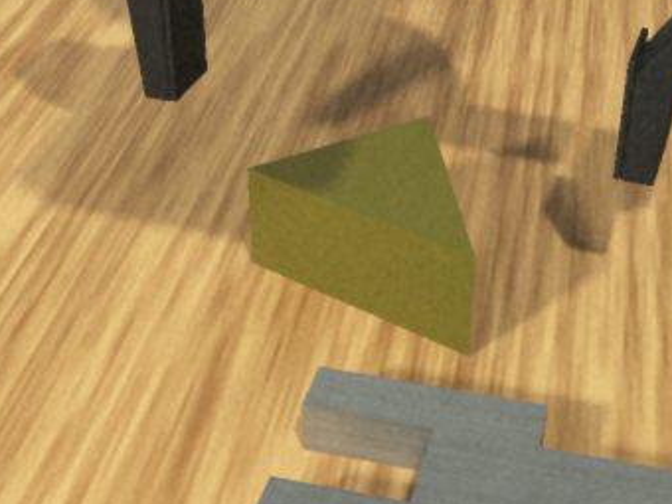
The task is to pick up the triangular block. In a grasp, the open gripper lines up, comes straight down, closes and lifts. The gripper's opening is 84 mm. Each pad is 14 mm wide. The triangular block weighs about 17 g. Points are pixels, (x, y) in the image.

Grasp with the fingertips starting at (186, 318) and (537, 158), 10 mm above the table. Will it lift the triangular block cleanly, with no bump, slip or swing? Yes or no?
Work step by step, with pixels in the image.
Way in: clear.
The fingers overlap it by 12 mm from their tips.
Width at the pads: 32 mm
Once gripped, the pads press on it about 25° from head-on.
Weight: about 17 g
Center of mass: (381, 225), 1 mm horizontally from the middle of where it's gripped
The pads can hold that.
Answer: Yes
